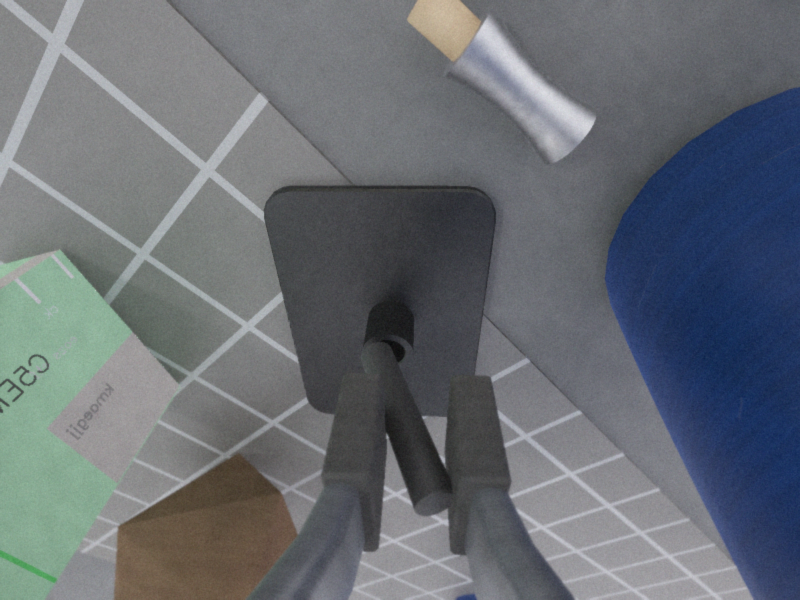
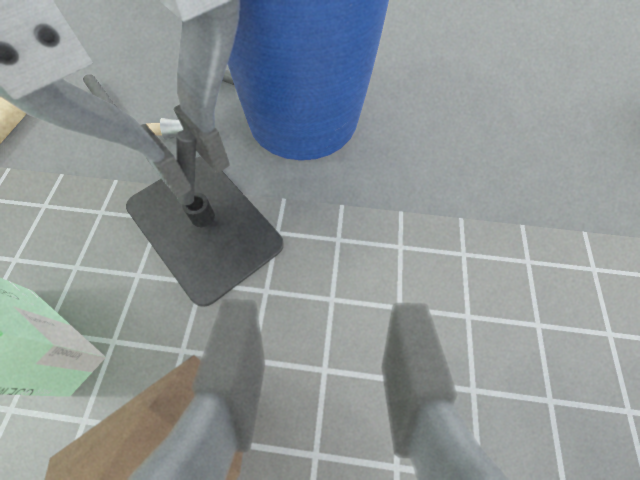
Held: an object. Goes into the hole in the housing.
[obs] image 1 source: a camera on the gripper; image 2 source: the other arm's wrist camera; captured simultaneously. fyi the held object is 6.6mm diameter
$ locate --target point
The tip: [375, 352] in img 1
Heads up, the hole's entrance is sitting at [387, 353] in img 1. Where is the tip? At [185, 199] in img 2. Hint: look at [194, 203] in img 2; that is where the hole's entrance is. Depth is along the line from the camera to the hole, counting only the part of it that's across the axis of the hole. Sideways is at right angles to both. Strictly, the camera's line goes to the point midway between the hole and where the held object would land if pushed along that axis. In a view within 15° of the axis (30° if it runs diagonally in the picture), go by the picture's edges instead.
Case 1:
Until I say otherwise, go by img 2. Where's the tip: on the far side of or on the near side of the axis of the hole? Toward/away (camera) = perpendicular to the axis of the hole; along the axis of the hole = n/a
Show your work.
Img 2: tip at [185, 199], hole at [194, 203]
Img 1: tip at [375, 352], hole at [387, 353]
Let g be the gap along the axis, d the offset away from img 2's camera, and s the offset to the right in img 2
s ≈ -2.5 mm
In img 2 it looks 2.9 mm out along the axis: 0.6 g + 0.8 d + 0.01 s = 2.9
In img 1 it looks 0.1 mm out along the axis: 0.7 g - 0.72 d + 0.01 s = 0.1
Solving: g = 2.2 mm, d = 2.0 mm
Answer: far side

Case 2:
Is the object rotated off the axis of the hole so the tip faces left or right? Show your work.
Tip at [185, 199]
30 mm back along its center line: [186, 141]
If it were straight, that would be at [156, 151]
The difference has a component of 31.8 px right
At about 2.97 px/mm, that's 31.8 / 2.97 = 10.7 mm
Its back end leans asin(10.7 / 30) = 21° that way, so its tip points left
Answer: left

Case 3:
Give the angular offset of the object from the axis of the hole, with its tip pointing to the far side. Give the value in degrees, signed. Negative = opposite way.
-1

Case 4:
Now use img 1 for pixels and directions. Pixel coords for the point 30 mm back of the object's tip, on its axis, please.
[430, 488]

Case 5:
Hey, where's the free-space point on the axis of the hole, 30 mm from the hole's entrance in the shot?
[374, 491]

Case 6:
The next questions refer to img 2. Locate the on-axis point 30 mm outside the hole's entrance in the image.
[167, 156]

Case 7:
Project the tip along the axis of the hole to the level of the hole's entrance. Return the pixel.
[187, 202]

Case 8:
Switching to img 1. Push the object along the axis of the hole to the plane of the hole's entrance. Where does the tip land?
[376, 345]

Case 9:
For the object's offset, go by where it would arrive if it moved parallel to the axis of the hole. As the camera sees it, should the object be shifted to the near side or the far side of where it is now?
the far side

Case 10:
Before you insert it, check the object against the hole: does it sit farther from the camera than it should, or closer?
Closer
